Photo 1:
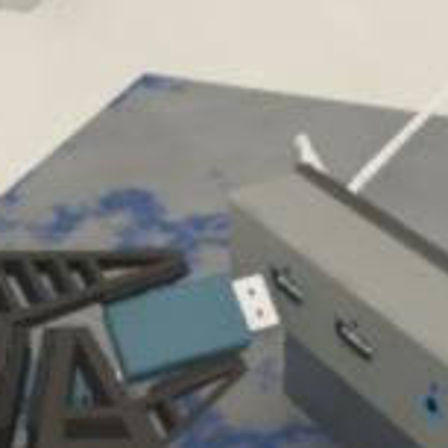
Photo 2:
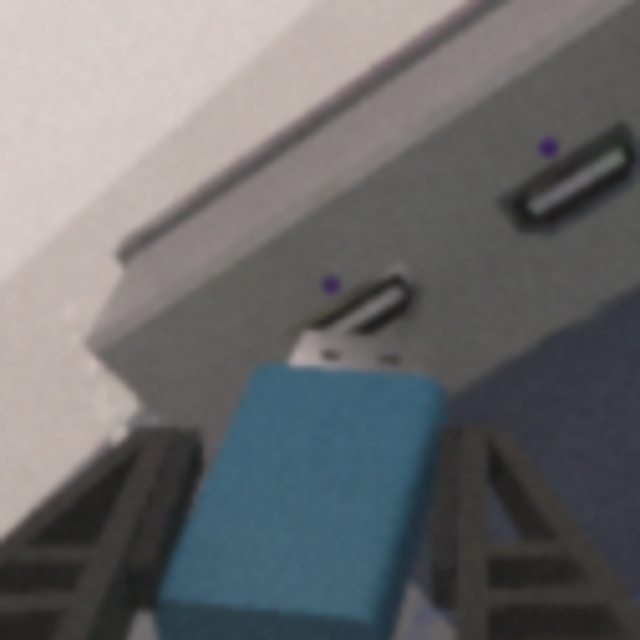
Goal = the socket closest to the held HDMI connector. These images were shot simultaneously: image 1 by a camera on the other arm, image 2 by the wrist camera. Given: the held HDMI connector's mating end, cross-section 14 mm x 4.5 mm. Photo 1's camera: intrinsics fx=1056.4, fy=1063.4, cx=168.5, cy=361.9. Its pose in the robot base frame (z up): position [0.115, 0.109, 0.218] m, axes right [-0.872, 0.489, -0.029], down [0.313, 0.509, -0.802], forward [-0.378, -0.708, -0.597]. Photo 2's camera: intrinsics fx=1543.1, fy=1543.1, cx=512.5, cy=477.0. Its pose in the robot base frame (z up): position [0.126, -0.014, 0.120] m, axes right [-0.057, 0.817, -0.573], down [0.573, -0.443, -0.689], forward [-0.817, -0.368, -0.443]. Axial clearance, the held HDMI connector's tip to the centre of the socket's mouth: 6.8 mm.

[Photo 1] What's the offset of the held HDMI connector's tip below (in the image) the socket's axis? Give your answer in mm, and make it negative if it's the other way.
+1.9

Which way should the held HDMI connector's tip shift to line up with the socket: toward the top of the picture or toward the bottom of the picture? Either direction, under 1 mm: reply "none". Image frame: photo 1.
Up

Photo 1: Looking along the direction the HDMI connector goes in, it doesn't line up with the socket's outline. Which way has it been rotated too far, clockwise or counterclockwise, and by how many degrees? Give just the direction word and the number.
clockwise 35

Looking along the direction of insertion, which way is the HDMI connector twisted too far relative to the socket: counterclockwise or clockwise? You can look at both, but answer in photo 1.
clockwise

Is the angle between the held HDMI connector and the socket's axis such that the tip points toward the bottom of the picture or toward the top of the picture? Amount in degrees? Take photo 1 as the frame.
3 degrees down

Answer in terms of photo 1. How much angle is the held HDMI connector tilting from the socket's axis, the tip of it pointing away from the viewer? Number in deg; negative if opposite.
-9

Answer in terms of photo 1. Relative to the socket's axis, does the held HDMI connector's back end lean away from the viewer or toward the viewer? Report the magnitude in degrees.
9 degrees away

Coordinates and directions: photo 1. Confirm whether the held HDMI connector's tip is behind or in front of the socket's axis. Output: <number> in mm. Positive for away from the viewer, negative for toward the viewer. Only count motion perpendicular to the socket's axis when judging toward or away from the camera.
-0.6

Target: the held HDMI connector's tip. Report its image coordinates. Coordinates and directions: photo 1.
[268, 301]

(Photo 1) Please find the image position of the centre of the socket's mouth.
[286, 287]

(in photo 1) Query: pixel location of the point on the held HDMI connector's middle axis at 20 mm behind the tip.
[198, 322]

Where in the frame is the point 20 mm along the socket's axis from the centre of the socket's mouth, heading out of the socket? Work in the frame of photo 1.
[222, 309]

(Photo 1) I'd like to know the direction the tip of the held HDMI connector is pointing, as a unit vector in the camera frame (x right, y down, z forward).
[0.93, -0.28, 0.23]

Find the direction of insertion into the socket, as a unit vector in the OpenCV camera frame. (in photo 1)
[0.87, -0.31, 0.38]

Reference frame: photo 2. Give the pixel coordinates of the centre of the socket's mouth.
[360, 318]

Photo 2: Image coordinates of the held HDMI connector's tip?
[370, 350]

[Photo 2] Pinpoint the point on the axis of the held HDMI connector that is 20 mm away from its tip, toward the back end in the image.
[326, 474]

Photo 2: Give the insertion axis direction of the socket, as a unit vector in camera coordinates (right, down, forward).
[0.06, -0.57, 0.82]

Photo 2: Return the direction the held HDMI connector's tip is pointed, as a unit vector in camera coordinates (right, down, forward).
[0.15, -0.67, 0.73]

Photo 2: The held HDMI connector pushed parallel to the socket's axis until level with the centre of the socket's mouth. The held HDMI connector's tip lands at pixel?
[378, 319]

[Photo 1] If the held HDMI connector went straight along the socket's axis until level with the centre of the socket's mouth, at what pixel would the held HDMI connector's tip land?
[290, 293]
